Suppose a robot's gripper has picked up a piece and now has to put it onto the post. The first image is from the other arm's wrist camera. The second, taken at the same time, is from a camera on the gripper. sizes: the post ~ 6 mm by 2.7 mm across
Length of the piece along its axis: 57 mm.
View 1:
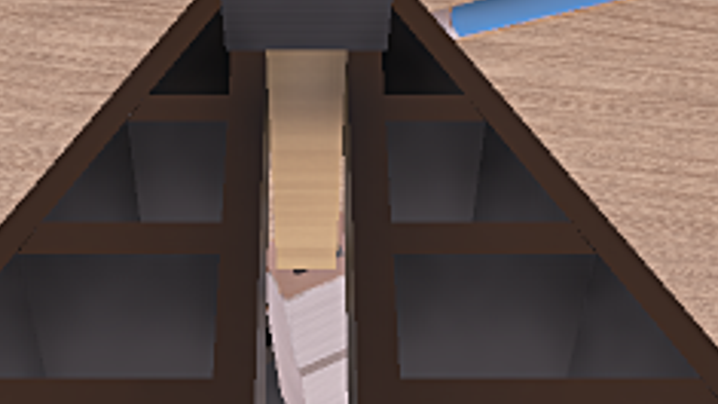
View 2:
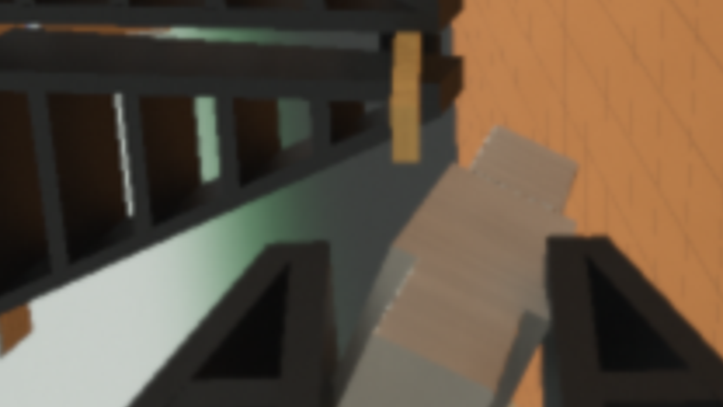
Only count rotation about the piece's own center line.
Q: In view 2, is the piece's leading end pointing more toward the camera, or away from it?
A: away
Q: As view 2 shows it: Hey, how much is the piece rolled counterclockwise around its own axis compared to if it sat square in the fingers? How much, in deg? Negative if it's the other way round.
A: -25
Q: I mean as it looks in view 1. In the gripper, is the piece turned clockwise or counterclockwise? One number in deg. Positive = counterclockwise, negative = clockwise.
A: 25
